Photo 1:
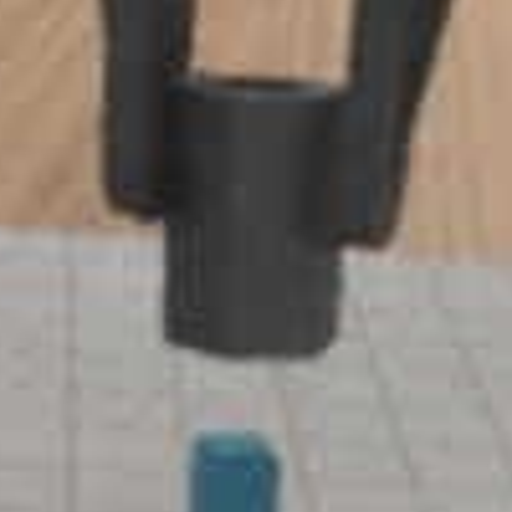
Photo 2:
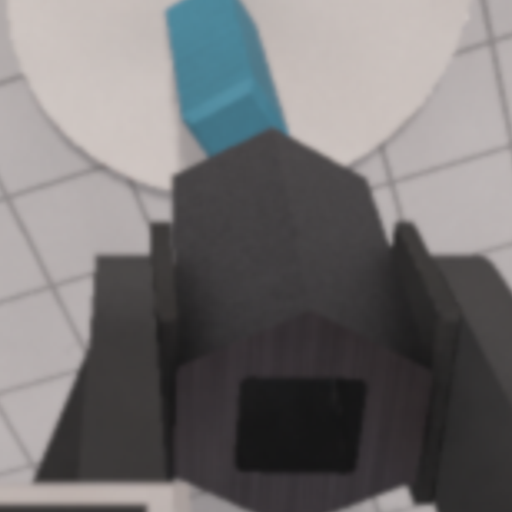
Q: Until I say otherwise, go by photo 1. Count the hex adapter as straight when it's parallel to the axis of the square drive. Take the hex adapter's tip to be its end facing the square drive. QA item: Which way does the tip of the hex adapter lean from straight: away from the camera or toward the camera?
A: The tip leans 5° toward the camera.
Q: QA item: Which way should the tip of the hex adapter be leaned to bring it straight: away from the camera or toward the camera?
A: The tip should be leaned 5° away from the camera.
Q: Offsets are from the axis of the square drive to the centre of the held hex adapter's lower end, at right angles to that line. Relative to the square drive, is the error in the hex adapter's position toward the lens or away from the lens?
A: Toward the lens
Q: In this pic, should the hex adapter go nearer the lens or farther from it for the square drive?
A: Farther
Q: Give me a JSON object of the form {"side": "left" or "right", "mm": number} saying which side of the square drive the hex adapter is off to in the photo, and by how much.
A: {"side": "right", "mm": 0.7}
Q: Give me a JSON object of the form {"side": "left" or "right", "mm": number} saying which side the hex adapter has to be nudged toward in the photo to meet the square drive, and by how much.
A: {"side": "left", "mm": 0.7}
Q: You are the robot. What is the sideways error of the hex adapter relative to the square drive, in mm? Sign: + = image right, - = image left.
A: +0.7 mm
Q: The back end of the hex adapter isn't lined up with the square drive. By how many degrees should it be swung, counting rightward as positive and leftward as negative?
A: +2°
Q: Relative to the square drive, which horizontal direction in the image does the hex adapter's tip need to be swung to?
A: Left
